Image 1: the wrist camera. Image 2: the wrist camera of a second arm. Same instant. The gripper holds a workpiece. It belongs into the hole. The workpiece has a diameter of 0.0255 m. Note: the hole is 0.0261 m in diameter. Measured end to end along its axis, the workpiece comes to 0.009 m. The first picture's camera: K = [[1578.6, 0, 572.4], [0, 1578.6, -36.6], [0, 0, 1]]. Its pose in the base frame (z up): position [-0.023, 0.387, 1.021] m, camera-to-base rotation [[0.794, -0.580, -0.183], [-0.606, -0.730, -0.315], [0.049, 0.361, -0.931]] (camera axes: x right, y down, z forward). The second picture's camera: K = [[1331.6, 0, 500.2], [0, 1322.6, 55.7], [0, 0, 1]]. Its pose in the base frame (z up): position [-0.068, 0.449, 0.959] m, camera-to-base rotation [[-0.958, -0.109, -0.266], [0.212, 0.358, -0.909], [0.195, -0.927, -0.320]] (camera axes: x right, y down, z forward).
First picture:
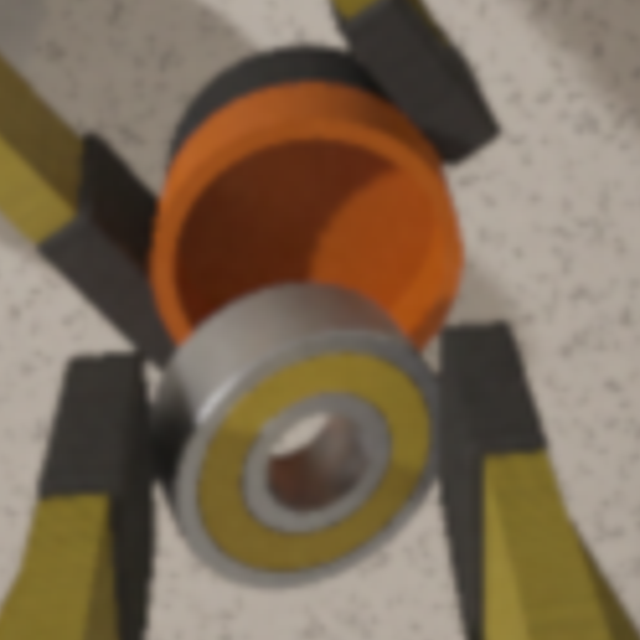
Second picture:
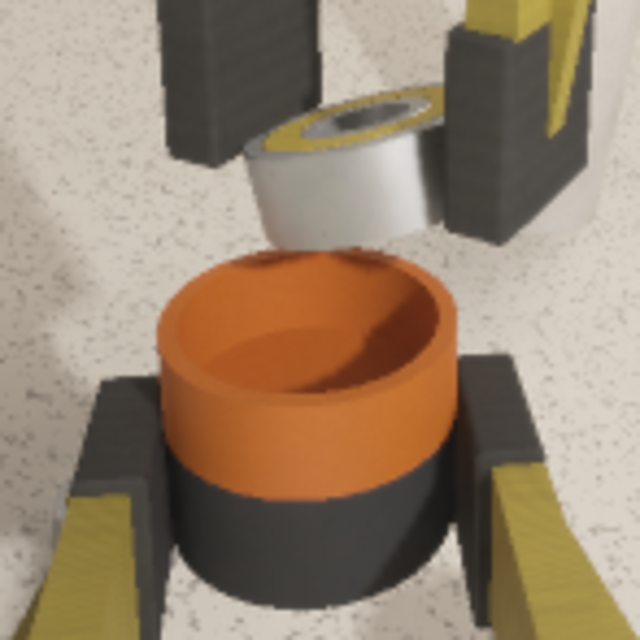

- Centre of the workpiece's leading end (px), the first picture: (283, 408)
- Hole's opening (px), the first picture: (310, 264)
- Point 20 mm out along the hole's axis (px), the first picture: (317, 366)
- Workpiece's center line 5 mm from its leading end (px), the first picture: (301, 436)
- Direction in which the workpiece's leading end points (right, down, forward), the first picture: [-0.48, -0.28, 0.83]
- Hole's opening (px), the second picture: (309, 317)
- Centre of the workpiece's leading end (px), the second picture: (386, 203)
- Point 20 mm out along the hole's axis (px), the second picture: (303, 137)
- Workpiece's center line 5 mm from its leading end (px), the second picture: (375, 158)
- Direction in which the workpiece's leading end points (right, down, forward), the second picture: [0.22, 0.96, 0.17]
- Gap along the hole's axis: 9.1 mm
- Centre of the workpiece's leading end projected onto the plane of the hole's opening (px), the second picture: (387, 279)
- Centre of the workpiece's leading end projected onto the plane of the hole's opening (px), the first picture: (282, 359)
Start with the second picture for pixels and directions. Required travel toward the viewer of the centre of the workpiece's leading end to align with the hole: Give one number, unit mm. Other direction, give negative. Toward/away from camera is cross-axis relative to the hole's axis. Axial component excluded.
6.7
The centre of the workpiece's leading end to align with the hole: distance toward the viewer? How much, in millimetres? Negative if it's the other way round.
6.7
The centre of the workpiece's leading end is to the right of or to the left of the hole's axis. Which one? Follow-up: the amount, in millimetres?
8.0 mm right
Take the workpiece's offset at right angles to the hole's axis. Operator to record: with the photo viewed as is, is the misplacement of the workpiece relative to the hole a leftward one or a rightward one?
Rightward
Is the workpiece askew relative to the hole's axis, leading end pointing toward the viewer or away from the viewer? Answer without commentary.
Toward
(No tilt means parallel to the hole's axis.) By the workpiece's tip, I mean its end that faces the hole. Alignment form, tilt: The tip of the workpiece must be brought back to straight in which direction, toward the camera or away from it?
The tip must be brought back 13° away from the camera.
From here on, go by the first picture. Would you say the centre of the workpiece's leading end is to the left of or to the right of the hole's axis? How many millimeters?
3.1 mm left
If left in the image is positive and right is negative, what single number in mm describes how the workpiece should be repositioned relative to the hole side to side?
-3.1 mm
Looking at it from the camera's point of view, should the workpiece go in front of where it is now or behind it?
front
